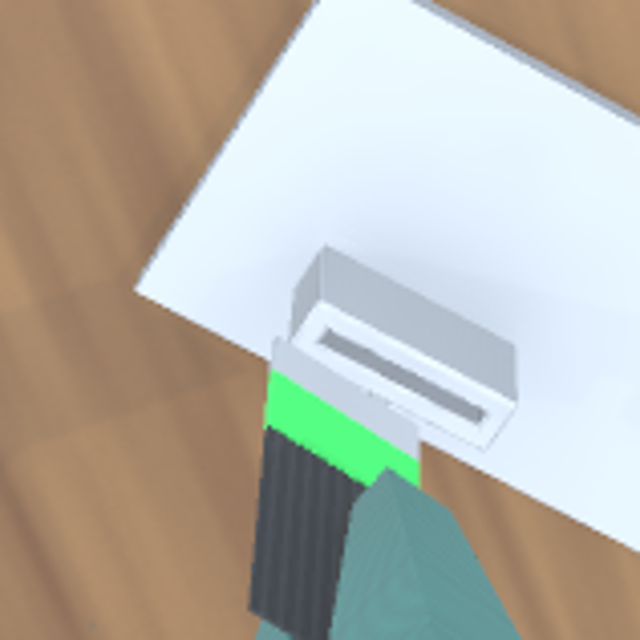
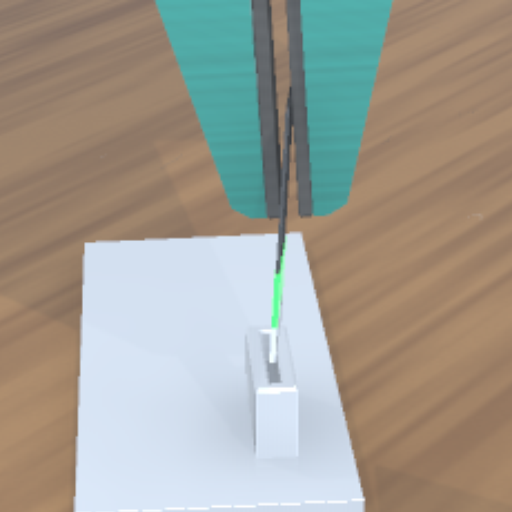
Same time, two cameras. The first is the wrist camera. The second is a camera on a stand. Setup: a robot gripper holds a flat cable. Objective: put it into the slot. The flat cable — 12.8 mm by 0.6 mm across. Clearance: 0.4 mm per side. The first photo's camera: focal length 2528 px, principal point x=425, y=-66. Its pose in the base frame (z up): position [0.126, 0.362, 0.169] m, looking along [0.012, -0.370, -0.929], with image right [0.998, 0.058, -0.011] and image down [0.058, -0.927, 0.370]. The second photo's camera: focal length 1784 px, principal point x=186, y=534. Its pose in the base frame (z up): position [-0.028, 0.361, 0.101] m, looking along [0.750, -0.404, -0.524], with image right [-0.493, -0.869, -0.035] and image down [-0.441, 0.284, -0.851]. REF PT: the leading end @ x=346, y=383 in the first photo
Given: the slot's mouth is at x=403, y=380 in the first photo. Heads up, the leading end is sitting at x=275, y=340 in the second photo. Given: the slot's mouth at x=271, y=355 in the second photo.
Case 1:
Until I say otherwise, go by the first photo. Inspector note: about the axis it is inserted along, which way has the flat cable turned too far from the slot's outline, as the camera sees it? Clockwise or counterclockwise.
clockwise
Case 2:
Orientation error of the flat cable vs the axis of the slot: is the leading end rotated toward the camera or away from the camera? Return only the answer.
Toward
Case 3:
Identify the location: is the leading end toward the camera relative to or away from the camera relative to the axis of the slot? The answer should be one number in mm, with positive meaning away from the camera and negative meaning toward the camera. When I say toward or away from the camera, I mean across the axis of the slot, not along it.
-1.9
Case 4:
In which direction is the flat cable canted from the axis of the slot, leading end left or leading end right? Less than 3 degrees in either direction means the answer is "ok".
ok
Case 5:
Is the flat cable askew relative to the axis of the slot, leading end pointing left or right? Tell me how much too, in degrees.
Left, 1 degree
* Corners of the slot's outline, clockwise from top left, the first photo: x=327, y=331, x=487, y=414, x=477, y=427, x=318, y=344
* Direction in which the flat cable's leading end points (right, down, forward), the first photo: [0.00, -0.45, 0.89]
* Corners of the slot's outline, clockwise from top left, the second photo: x=261, y=330, x=272, y=330, x=281, y=381, x=269, y=382
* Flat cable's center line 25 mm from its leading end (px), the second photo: x=289, y=117
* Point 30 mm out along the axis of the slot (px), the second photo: x=268, y=98
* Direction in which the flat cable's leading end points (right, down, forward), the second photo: [-0.03, 0.88, 0.48]
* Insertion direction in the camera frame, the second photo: [0.03, 0.85, 0.52]
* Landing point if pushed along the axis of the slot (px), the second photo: x=275, y=372
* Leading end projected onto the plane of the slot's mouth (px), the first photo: x=349, y=354
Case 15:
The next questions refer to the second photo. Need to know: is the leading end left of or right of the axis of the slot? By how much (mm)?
Right, 0.5 mm
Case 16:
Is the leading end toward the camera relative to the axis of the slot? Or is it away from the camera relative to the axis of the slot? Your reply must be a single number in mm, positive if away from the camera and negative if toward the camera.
-4.4
